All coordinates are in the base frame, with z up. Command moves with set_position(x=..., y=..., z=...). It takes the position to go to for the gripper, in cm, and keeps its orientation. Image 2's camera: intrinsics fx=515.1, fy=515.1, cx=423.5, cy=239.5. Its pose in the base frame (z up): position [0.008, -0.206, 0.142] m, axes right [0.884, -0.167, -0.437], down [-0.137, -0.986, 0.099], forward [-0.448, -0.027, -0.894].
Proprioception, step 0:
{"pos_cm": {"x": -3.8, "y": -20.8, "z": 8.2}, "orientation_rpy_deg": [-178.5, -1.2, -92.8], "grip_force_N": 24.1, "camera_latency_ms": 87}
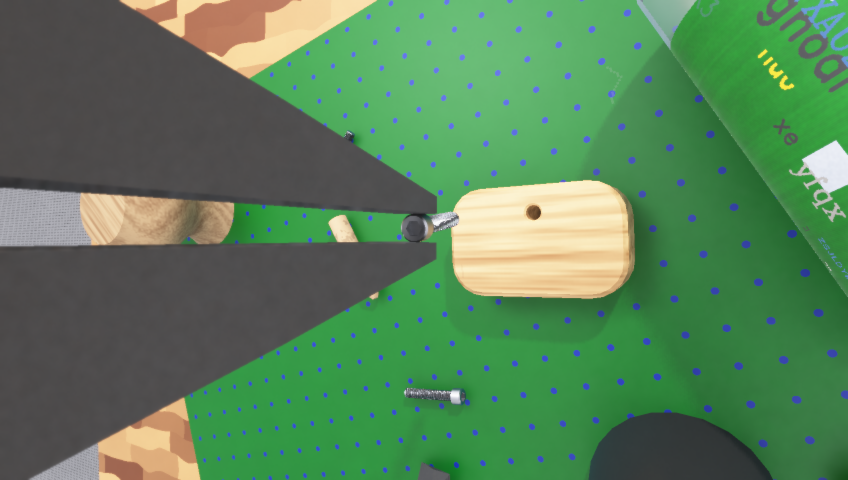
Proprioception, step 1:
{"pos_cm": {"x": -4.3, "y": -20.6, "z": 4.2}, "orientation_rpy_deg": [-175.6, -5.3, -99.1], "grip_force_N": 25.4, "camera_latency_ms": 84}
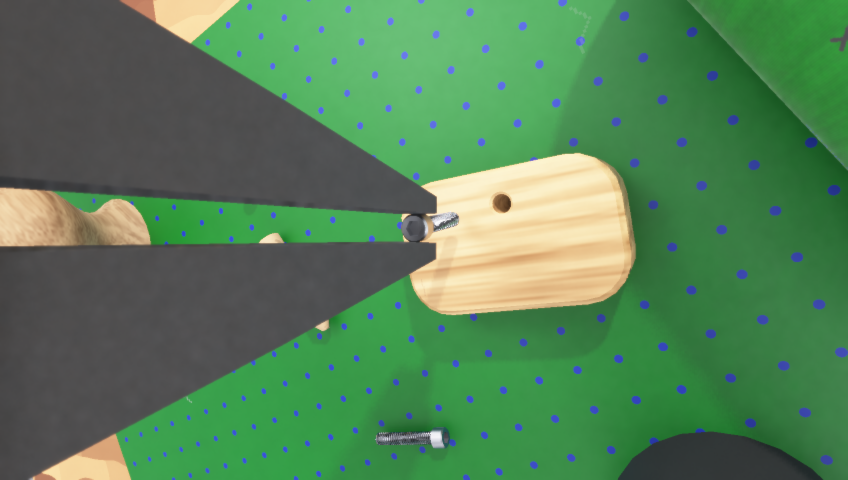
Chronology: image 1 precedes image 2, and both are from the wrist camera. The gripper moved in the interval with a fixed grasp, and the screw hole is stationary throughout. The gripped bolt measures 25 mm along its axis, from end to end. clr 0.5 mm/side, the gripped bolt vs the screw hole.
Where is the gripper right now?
{"x": -4.3, "y": -20.6, "z": 4.2}
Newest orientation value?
[-175.6, -5.3, -99.1]
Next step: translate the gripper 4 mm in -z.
set_position(x=-4.3, y=-20.6, z=3.8)
